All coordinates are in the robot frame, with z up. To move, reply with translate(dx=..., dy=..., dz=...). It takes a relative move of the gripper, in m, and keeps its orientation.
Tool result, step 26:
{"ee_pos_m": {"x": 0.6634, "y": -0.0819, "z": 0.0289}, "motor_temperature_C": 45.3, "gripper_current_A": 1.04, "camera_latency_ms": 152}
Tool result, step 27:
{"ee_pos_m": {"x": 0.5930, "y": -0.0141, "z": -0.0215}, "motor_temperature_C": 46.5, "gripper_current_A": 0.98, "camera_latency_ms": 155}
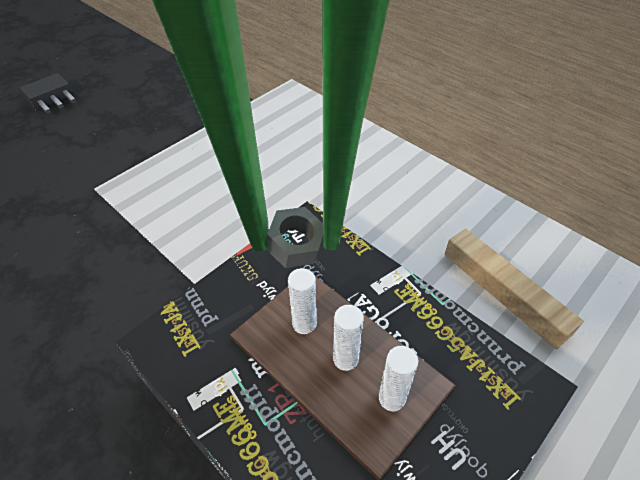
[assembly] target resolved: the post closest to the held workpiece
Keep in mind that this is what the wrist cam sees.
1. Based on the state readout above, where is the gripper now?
{"x": 0.5930, "y": -0.0141, "z": -0.0215}
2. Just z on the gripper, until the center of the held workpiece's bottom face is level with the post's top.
translate(dx=0.0000, dy=0.0000, dz=-0.0267)
